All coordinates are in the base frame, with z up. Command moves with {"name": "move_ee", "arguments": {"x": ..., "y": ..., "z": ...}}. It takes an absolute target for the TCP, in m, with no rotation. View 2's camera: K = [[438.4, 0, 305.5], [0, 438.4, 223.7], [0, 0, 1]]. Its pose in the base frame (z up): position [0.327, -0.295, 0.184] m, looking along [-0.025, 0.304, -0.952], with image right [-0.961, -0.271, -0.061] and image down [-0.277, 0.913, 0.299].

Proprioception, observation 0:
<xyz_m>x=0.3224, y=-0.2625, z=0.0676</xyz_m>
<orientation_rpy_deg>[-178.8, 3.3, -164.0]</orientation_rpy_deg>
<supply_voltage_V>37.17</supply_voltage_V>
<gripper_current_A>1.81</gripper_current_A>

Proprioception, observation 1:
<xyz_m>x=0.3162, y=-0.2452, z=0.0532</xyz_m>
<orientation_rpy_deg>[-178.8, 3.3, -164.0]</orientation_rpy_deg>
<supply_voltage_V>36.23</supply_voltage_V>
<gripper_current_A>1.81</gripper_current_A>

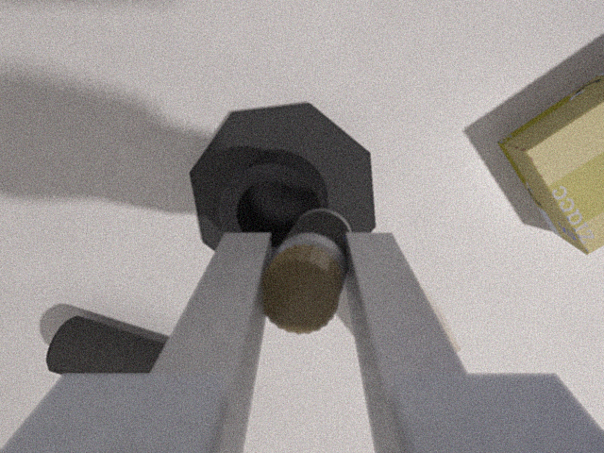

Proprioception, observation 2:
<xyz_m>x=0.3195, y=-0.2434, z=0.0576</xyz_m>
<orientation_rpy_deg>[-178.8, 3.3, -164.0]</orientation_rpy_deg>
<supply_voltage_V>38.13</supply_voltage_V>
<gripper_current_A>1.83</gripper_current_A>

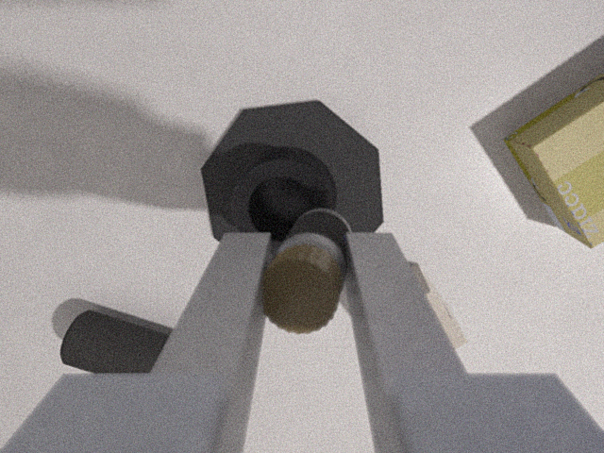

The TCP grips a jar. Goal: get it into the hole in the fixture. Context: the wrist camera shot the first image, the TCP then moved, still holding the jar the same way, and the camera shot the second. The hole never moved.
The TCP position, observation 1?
x=0.3162, y=-0.2452, z=0.0532

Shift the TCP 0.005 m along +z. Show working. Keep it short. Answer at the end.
Now at x=0.3195, y=-0.2434, z=0.0576
Move by x=0.0000, y=0.0000, z=0.0050
x: 0.3195 + 0.0000 = 0.3195
y: -0.2434 + 0.0000 = -0.2434
z: 0.0576 + 0.0050 = 0.0626
So: {"name": "move_ee", "arguments": {"x": 0.3195, "y": -0.2434, "z": 0.0626}}

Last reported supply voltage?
38.13 V
